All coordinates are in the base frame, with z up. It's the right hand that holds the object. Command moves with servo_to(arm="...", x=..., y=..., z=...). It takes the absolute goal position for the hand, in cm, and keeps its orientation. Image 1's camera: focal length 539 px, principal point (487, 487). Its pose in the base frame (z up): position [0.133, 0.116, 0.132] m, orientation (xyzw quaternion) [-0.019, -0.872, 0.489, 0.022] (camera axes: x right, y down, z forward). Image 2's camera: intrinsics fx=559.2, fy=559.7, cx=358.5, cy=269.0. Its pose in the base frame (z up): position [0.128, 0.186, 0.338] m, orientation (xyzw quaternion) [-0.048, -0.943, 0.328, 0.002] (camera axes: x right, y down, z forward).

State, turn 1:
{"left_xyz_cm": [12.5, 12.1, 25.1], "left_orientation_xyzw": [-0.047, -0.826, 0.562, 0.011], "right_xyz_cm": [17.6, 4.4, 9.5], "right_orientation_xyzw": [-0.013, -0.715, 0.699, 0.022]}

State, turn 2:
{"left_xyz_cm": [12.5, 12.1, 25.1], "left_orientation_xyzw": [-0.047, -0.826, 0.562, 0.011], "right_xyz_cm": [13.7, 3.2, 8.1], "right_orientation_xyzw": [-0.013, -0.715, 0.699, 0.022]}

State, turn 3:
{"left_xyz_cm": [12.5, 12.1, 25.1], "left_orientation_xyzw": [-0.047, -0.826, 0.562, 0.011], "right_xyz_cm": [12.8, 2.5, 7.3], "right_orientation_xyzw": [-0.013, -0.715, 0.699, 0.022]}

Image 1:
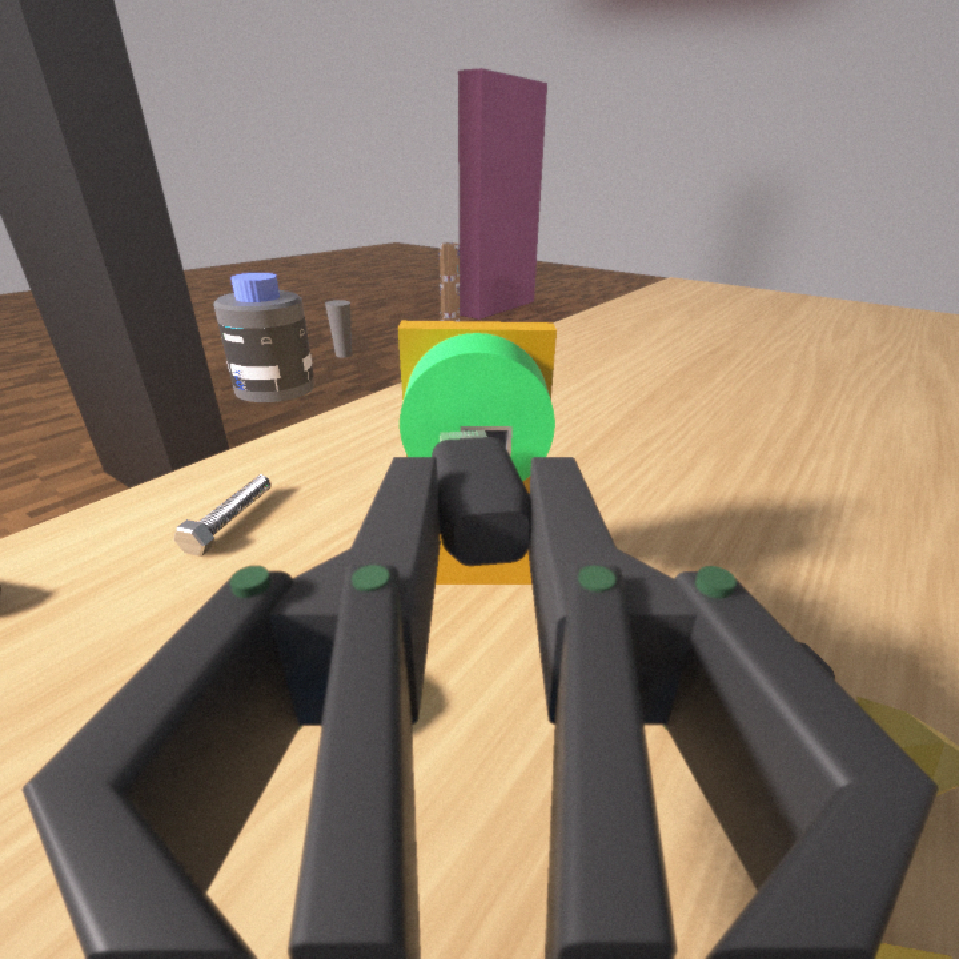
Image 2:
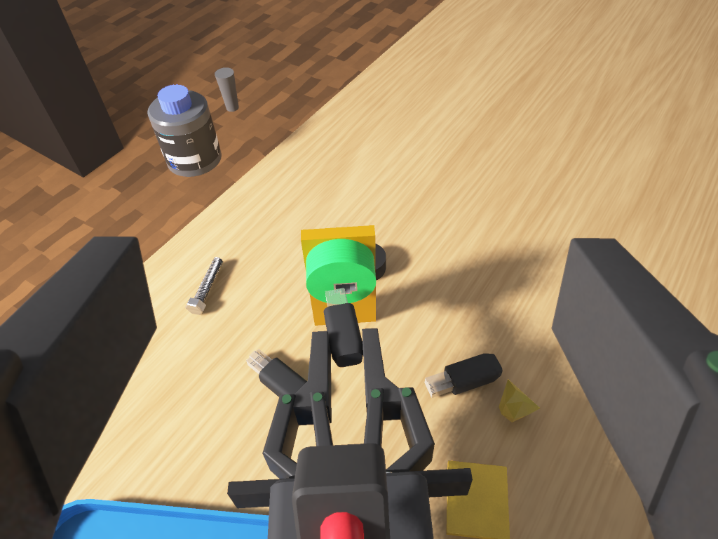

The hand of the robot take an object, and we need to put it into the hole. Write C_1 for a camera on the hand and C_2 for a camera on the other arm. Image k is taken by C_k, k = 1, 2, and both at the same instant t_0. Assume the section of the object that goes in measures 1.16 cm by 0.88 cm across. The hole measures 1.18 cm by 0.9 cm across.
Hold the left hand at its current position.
servo_to(arm="left", x=12.5, y=12.1, z=25.1)
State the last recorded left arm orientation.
[-0.047, -0.826, 0.562, 0.011]
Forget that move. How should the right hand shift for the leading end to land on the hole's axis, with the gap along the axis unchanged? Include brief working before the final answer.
Now at [12.8, 2.5, 7.3]
Move by [-0.6, 0.0, -0.2]
x: 12.8 - 0.6 = 12.2
y: 2.5 + 0.0 = 2.5
z: 7.3 - 0.2 = 7.1
Answer: servo_to(arm="right", x=12.2, y=2.5, z=7.1)
